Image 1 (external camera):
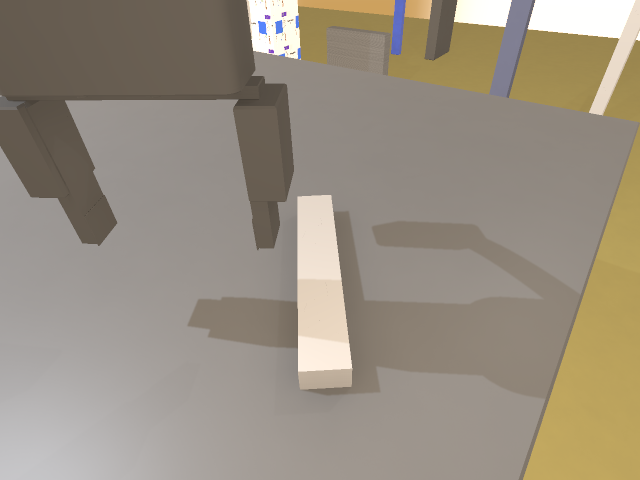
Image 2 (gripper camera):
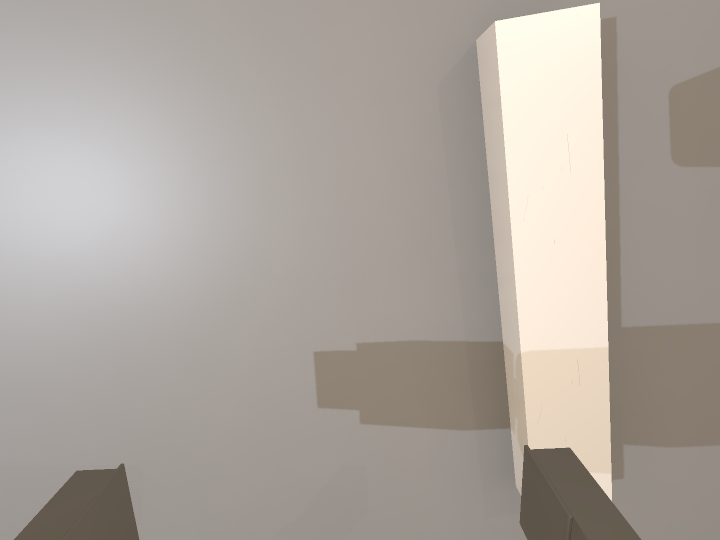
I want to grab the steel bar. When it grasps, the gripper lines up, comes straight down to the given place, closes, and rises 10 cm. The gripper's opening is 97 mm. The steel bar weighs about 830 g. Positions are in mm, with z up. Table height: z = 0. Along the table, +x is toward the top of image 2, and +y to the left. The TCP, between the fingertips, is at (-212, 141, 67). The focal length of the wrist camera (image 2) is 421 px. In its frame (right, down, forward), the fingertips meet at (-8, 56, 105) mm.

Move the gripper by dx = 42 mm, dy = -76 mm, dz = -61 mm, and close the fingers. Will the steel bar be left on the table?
No
